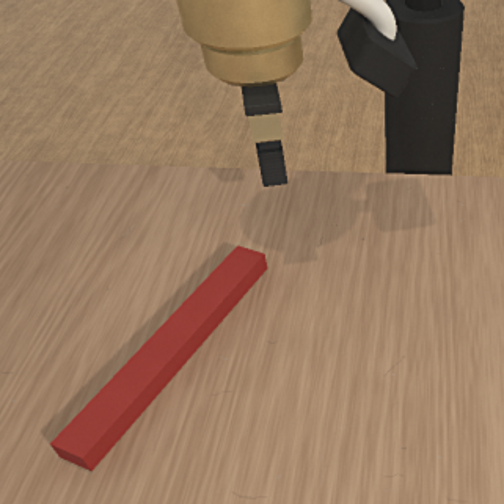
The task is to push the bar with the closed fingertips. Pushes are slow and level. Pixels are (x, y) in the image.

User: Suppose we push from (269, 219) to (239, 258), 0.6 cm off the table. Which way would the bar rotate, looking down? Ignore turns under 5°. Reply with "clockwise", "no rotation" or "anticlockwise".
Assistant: no rotation
